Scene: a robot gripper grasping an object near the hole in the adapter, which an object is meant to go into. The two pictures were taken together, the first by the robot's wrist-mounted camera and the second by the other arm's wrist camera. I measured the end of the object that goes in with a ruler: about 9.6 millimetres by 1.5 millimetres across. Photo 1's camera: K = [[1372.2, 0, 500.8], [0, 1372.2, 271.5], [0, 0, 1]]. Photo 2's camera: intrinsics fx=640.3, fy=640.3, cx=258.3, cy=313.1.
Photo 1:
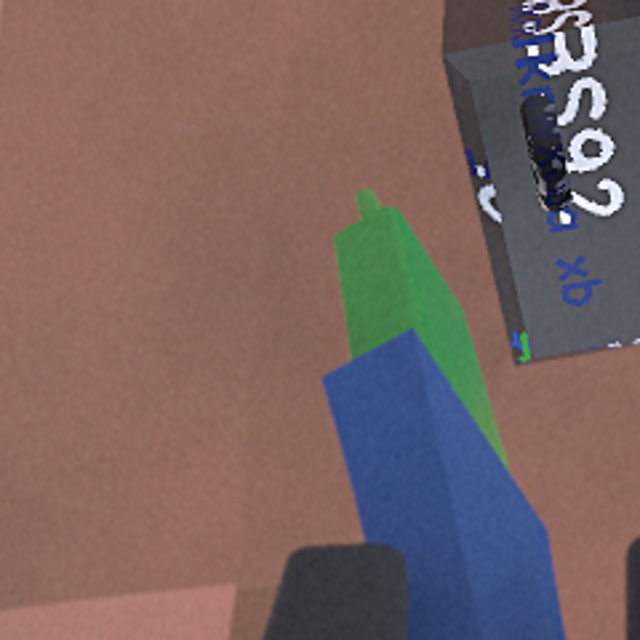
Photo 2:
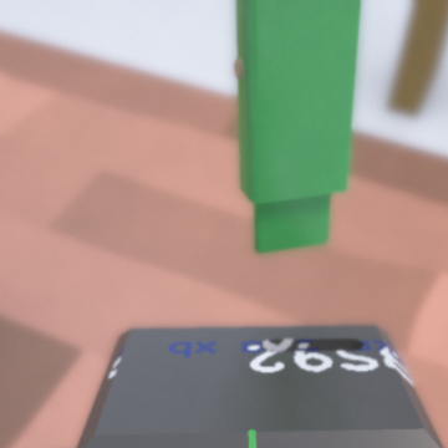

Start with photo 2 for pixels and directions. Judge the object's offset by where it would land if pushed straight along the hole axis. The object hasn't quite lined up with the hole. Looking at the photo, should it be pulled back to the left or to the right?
It should be pulled back to the right.
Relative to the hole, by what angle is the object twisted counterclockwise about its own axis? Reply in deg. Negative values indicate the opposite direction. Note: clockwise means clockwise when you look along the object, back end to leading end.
16
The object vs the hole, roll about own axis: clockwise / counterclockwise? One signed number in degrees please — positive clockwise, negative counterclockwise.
-16
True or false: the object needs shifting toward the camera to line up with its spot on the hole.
True
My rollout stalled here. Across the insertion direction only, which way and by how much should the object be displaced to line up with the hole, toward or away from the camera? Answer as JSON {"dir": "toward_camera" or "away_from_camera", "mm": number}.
{"dir": "toward_camera", "mm": 13.1}
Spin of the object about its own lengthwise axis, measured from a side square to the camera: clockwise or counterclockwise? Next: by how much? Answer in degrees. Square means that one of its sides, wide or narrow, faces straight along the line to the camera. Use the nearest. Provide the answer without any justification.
Counterclockwise, 21 degrees
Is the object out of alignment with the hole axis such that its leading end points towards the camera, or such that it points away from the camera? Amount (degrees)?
Away, 9 degrees
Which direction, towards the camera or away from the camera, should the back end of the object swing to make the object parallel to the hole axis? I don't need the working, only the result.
Away
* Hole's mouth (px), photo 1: (546, 154)
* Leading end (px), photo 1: (390, 233)
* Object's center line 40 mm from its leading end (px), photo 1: (464, 565)
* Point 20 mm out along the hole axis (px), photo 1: (560, 277)
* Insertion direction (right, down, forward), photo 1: [-0.02, -0.51, 0.86]
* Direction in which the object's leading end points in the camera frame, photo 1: [-0.17, -0.48, 0.86]
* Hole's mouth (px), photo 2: (312, 344)
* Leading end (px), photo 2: (291, 247)
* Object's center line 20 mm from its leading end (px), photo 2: (296, 73)
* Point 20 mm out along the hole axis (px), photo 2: (320, 151)
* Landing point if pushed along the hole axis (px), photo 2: (290, 296)
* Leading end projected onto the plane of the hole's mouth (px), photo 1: (394, 197)
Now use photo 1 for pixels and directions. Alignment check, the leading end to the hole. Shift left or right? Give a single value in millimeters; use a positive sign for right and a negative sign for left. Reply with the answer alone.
12.7
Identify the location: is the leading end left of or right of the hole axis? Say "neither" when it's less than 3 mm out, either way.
Left
